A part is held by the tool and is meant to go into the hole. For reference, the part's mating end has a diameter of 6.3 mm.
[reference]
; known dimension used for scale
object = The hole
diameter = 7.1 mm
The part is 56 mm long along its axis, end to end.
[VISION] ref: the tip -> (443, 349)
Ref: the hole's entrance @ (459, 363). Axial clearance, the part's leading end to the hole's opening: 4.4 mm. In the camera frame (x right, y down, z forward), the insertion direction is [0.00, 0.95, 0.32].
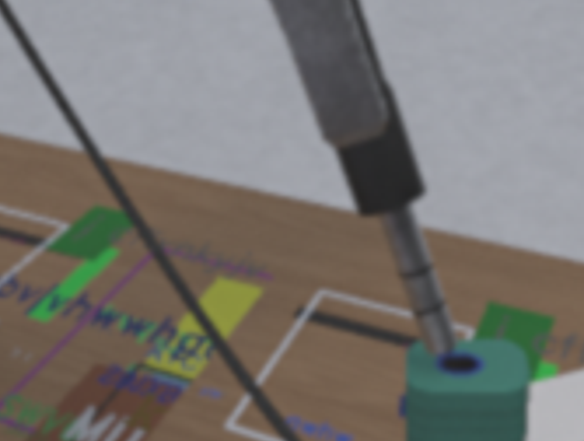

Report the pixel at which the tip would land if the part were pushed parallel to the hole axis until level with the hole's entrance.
(443, 370)
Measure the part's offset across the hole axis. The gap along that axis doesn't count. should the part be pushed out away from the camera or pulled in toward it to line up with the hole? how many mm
pushed out away from the camera, 3 mm
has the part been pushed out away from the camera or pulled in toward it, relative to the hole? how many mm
pulled in toward the camera, 3 mm
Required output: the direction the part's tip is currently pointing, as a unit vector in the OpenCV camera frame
[0.31, 0.90, 0.30]
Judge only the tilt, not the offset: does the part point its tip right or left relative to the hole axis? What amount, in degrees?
right, 18°
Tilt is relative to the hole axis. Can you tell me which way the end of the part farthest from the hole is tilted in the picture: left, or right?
Left
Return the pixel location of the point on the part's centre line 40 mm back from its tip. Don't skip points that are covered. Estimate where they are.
(373, 147)
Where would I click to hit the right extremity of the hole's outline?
(478, 364)
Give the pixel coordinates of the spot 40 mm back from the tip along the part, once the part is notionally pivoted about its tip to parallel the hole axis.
(446, 137)
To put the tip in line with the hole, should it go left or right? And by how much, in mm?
right, 3 mm
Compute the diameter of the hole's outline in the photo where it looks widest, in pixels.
37 px
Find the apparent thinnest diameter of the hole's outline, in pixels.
19 px
